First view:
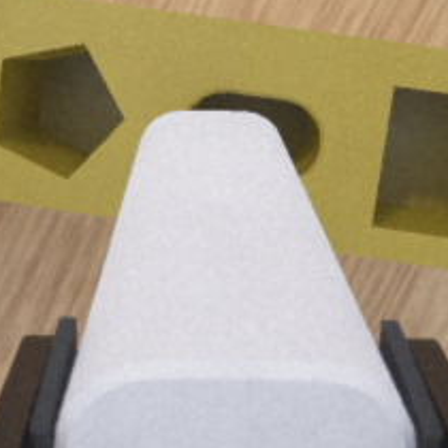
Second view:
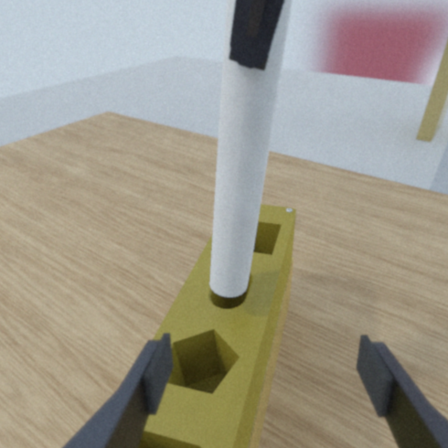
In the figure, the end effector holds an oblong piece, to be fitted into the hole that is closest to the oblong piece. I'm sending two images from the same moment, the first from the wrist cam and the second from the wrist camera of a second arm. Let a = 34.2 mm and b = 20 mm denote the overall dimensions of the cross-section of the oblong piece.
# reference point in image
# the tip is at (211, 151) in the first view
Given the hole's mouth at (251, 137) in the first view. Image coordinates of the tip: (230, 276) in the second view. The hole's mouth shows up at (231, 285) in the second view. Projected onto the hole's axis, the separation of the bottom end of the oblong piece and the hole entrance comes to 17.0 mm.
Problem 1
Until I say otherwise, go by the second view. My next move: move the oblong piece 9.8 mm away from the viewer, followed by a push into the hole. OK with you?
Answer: No. Swing the oblong piece's tail end 8 deg to the left and 2 deg toward the viewer, pivoting on its tip. Roll it 7 deg clockwise, as seen from its tail end. Then make that move, and guide it straight in.
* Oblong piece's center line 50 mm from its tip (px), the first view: (216, 216)
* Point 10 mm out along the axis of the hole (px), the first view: (251, 141)
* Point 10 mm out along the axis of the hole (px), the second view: (230, 273)
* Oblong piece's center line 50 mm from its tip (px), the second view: (239, 195)
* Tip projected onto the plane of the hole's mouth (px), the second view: (232, 297)
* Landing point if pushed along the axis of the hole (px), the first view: (214, 144)
